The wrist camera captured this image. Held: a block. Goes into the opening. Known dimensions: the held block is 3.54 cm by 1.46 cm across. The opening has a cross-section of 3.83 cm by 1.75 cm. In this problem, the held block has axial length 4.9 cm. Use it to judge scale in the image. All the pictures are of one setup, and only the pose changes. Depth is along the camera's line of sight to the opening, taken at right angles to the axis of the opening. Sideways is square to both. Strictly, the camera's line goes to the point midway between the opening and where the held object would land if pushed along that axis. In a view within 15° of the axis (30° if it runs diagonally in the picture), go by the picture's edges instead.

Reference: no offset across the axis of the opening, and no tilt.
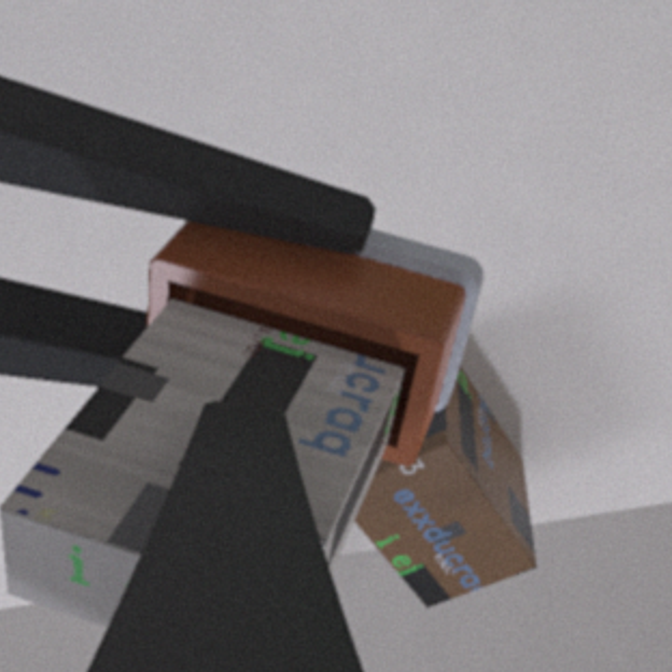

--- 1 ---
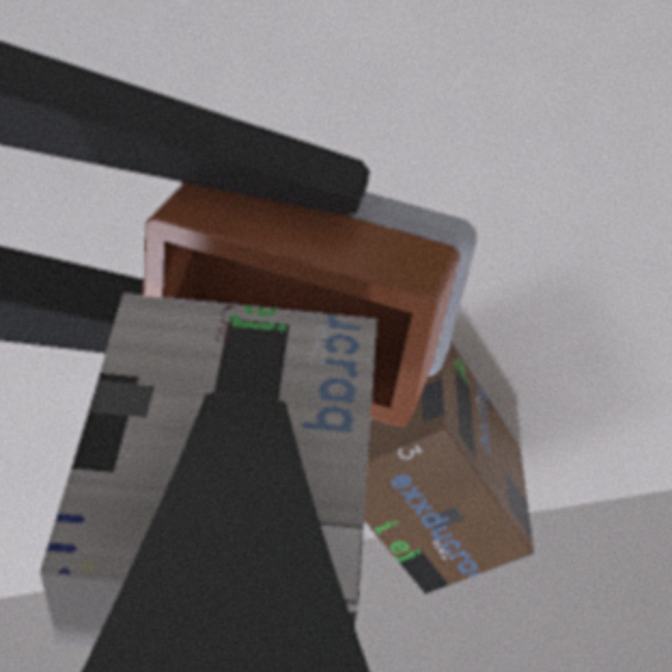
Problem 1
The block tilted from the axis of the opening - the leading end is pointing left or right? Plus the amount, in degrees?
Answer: 16° left

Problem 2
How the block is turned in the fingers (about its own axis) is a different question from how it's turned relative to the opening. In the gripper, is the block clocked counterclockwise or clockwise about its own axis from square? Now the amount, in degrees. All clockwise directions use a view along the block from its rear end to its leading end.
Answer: 4° counterclockwise

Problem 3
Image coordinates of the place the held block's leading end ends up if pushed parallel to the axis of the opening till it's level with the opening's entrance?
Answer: [267, 318]
